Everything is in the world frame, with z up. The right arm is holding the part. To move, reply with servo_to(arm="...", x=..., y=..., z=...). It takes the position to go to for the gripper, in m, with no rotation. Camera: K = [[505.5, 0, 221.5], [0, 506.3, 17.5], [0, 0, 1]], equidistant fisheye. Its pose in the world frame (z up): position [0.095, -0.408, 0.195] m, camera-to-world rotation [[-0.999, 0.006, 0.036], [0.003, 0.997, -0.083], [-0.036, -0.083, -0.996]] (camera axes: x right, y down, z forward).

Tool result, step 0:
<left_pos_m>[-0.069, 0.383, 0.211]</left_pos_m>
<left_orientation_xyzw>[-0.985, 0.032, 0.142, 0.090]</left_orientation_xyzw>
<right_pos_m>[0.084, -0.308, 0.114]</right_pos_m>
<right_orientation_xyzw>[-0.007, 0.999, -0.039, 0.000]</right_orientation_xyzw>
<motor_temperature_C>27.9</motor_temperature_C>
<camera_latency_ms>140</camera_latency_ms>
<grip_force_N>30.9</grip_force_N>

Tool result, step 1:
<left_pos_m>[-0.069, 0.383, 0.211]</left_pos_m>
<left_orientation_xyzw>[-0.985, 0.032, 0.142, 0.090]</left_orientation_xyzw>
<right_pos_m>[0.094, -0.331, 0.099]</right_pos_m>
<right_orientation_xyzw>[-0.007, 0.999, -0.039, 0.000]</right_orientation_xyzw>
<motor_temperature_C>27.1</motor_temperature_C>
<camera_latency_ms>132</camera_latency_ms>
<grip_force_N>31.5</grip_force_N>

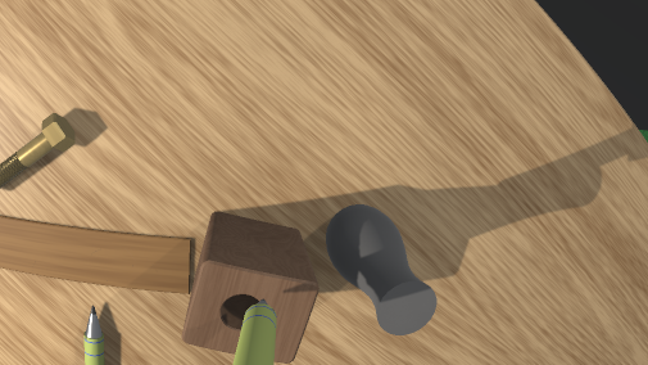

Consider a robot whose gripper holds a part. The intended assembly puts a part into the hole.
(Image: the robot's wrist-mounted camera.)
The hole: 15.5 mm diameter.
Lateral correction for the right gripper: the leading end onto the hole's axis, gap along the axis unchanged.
servo_to(arm="right", x=0.101, y=-0.323, z=0.099)
